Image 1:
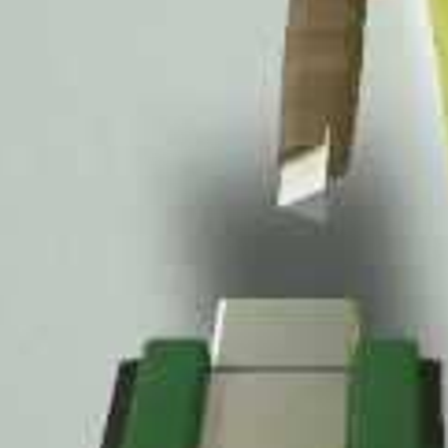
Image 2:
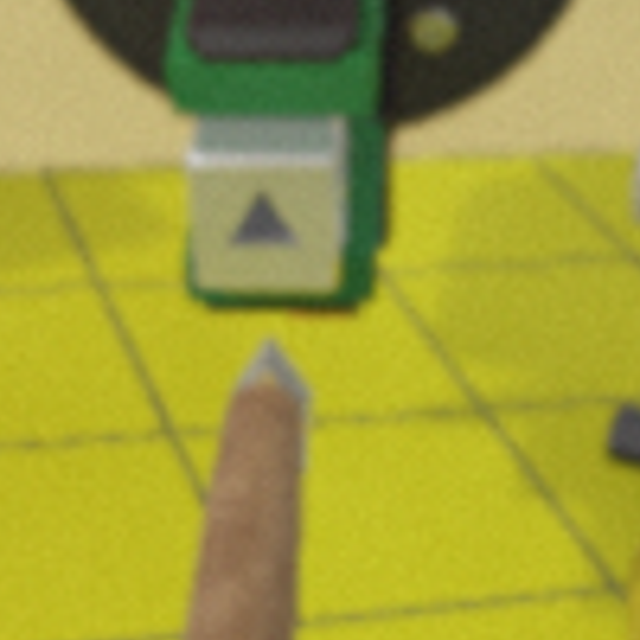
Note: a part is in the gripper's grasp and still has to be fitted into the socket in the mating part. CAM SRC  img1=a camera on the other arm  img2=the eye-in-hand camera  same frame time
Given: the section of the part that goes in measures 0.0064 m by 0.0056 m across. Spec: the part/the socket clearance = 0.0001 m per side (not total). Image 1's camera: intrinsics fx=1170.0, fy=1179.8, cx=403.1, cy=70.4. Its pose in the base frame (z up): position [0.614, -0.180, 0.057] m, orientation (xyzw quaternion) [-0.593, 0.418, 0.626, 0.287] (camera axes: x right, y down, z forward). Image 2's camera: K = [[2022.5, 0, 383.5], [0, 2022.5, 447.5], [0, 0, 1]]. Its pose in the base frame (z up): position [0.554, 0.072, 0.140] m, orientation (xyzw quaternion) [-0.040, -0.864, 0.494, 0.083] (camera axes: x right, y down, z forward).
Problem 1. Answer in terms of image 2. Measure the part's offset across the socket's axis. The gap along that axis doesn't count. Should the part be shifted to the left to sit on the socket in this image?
Yes
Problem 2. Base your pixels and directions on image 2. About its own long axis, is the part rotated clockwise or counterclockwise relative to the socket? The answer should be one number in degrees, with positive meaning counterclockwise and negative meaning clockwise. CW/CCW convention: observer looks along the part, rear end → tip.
-1
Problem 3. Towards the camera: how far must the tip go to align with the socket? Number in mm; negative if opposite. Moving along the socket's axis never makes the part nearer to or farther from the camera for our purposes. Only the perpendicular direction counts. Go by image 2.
+0.3
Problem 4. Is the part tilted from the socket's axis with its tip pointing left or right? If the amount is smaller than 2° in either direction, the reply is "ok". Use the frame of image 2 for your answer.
ok
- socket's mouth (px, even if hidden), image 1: [291, 336]
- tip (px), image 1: [310, 206]
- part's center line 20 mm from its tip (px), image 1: [319, 93]
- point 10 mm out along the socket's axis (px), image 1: [298, 261]
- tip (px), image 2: [271, 370]
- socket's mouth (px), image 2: [263, 226]
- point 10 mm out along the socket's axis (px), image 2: [255, 292]
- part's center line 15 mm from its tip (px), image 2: [258, 493]
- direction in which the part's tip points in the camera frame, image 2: [0.02, -0.63, 0.78]
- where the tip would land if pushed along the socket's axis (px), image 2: [286, 232]
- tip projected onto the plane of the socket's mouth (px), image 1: [298, 349]
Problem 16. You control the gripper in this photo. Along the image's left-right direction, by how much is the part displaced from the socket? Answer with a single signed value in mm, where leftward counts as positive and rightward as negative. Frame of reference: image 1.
-0.8 mm
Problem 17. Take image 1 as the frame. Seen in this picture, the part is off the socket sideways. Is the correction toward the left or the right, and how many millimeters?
Toward the left, 0.8 mm
